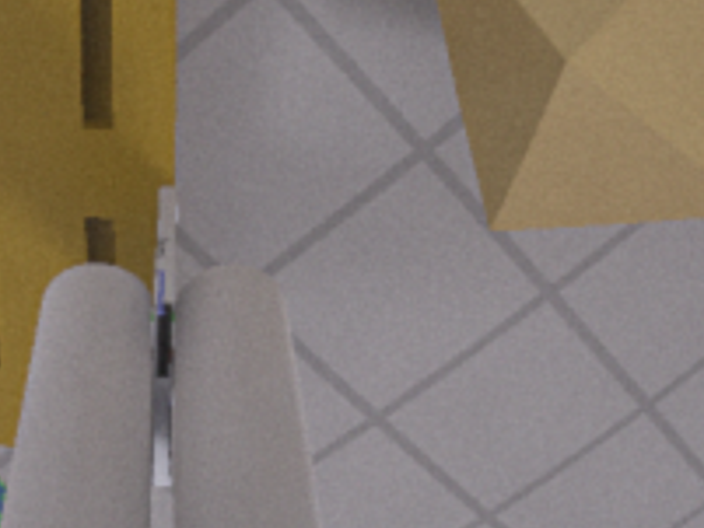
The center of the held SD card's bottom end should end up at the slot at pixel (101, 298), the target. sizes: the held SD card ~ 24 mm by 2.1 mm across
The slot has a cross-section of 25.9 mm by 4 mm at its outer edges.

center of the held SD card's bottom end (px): [167, 266]
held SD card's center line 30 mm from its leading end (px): [162, 395]
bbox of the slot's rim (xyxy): [84, 217, 116, 371]
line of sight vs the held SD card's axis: 29°
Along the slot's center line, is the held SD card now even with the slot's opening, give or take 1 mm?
yes
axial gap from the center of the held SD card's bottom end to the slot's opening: 0.8 mm
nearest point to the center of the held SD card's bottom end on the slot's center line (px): [100, 301]
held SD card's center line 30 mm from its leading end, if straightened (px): [166, 406]
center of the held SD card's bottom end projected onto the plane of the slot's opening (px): [167, 263]
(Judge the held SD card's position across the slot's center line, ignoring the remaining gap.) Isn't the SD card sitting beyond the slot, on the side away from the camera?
No
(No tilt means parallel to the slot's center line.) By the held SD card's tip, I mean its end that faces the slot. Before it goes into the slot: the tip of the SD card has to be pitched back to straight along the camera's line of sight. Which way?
Toward the lens
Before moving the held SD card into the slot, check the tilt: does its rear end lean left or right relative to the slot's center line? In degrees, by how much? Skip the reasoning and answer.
left, 1°
